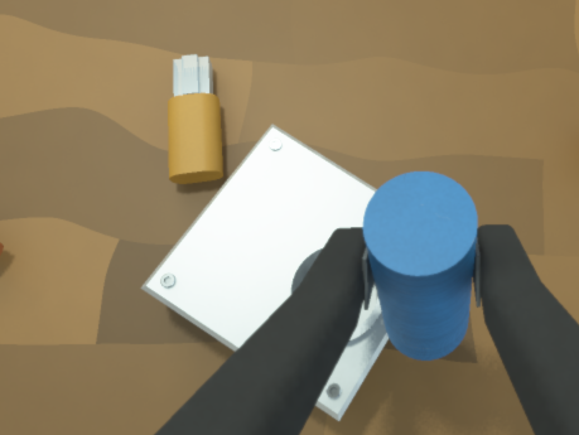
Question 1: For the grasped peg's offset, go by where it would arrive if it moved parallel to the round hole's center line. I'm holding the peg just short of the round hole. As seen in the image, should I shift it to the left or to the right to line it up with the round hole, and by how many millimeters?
To the left, 24.8 mm
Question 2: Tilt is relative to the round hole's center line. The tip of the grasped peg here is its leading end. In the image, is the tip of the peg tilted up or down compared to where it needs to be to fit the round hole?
down
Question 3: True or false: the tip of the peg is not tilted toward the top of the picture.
True
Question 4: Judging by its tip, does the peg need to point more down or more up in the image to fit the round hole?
up
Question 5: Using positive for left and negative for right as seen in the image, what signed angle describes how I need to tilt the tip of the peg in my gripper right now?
7°
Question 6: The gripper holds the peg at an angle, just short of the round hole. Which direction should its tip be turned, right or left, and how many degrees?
Left, 7 degrees
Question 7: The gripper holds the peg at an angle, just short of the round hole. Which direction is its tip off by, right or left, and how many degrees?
Right, 7 degrees
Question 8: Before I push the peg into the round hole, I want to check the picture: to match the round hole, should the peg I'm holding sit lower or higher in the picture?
higher
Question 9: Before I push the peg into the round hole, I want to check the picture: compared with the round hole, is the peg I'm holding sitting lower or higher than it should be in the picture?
lower
